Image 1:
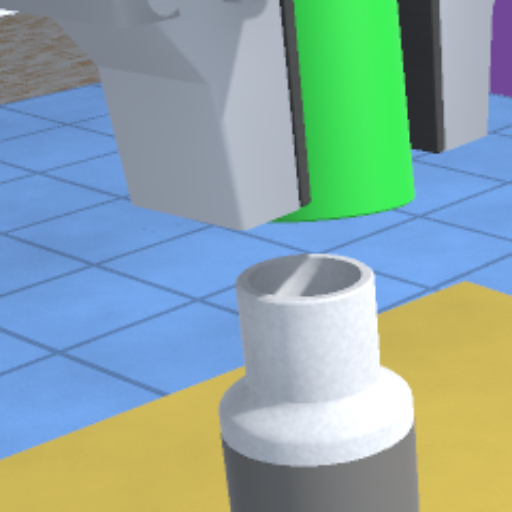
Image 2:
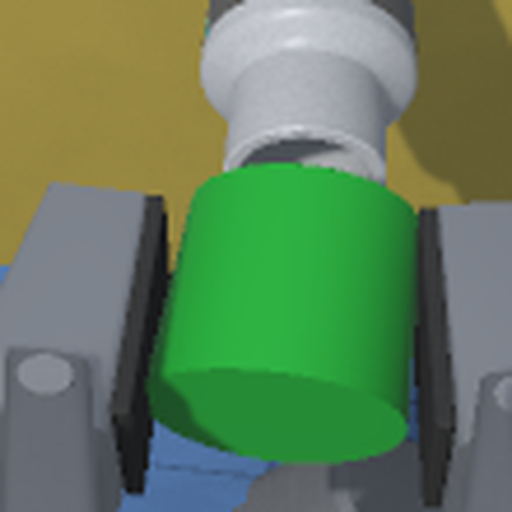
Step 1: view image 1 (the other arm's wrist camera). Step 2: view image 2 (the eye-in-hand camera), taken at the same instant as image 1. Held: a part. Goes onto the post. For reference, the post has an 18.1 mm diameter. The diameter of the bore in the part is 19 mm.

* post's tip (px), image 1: [305, 276]
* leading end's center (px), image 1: [321, 205]
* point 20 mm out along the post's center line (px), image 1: [291, 123]
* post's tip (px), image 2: [305, 179]
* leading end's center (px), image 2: [305, 221]
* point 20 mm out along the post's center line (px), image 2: [300, 308]
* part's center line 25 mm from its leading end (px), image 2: [274, 415]
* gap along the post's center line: 1.03 cm
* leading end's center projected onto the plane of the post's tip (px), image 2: [307, 157]
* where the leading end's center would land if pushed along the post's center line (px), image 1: [327, 282]
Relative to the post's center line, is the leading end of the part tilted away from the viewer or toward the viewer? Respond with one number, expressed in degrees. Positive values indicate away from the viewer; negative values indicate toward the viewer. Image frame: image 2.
-7.3
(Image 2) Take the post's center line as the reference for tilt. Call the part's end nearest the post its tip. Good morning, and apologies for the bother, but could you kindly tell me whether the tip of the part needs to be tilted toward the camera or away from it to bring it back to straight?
Away
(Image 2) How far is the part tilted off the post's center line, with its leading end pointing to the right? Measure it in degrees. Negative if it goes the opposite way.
+5.1
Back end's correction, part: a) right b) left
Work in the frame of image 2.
a
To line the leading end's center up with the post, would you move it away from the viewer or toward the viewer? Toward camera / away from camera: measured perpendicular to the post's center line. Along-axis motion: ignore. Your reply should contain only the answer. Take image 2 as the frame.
away
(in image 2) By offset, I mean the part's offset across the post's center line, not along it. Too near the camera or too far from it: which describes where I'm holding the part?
Too near the camera.
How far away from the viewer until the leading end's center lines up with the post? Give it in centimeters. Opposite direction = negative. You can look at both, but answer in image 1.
+0.29
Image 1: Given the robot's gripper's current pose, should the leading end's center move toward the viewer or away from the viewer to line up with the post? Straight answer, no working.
away
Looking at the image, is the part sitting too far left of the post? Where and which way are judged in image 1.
No
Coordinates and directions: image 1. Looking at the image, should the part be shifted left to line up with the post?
Yes
